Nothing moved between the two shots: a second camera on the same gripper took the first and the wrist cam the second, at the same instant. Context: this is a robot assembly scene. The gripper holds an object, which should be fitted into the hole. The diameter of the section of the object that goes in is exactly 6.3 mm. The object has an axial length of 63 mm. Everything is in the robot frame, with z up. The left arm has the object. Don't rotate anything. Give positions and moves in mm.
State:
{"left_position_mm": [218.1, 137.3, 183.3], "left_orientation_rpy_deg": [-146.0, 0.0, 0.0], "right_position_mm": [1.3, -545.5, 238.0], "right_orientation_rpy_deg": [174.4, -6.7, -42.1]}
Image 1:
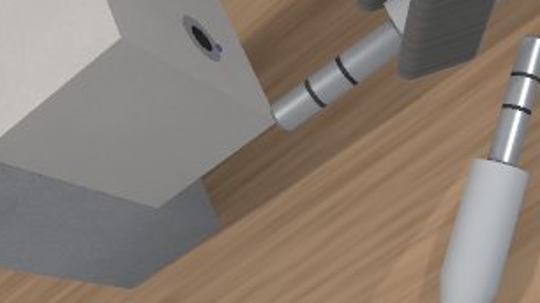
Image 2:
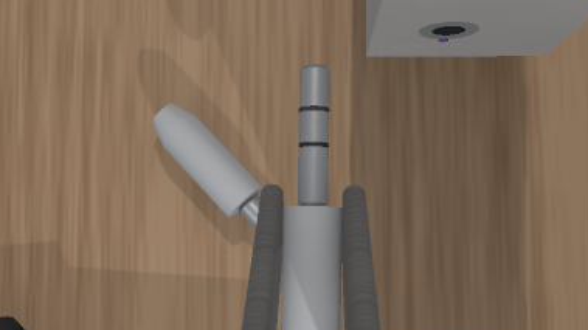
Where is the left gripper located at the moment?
[218.1, 137.3, 183.3]
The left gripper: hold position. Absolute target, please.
[218.1, 137.3, 183.3]
